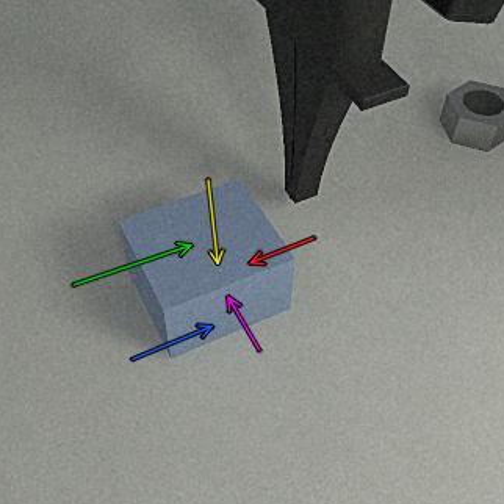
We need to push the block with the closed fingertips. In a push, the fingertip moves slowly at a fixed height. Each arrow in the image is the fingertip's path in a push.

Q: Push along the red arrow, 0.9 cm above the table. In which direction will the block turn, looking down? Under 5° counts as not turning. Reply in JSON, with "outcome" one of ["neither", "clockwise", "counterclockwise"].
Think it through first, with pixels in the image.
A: The push goes from (313, 237) to (250, 262).
In the image, it goes mostly left.
The center of mass is at (206, 266). Projected to the push's height, it's at (207, 279).
The push's line passes through the center of mass.
Pushing left, through the center of mass, slides it with almost no turn.
Answer: {"outcome": "neither"}
